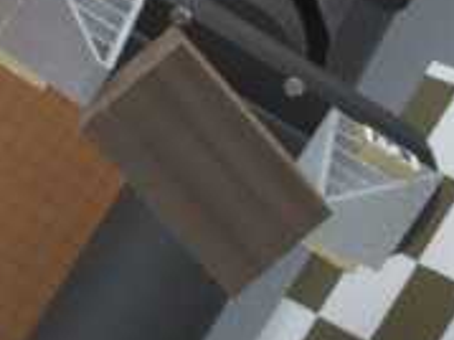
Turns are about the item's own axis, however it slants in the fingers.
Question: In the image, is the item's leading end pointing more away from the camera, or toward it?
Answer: Toward
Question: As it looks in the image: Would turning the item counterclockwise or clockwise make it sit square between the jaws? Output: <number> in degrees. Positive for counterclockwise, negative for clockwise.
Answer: 17
